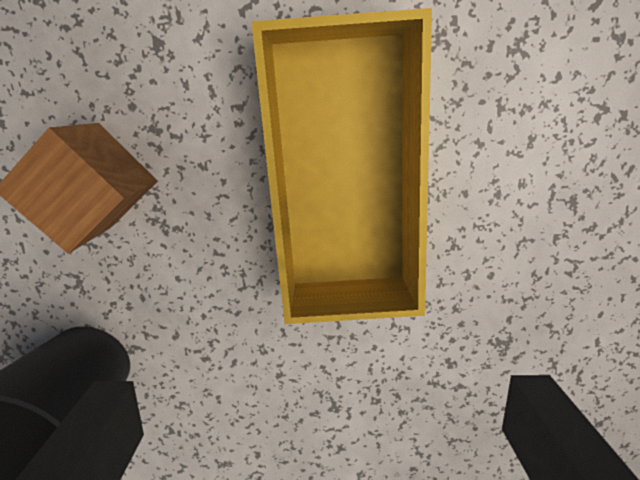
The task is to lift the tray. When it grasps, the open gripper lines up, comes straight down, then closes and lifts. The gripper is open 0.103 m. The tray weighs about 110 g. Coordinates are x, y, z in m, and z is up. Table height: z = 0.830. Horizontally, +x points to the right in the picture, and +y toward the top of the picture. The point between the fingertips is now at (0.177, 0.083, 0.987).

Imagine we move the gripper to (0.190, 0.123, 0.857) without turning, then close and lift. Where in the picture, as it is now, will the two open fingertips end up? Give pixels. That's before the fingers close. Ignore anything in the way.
(251, 180) and (435, 177)

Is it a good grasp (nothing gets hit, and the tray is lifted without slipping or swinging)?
Yes.

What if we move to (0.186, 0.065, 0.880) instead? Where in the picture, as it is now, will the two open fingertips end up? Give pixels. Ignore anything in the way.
(243, 292) and (429, 289)

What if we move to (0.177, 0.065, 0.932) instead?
(202, 348) and (441, 344)
